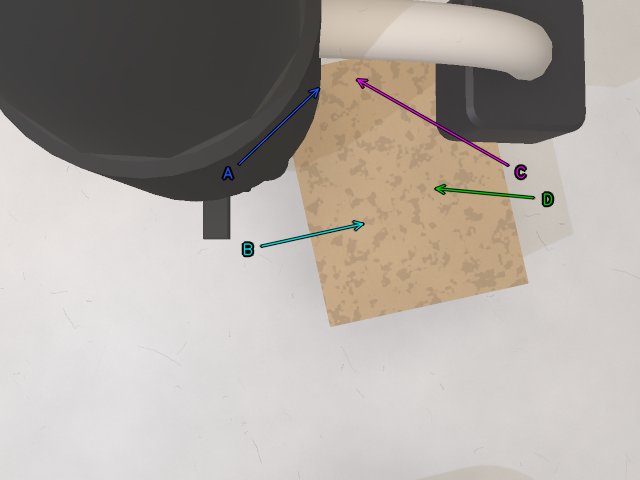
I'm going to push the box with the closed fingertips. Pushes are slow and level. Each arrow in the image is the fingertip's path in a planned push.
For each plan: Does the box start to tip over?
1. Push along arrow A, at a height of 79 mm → No
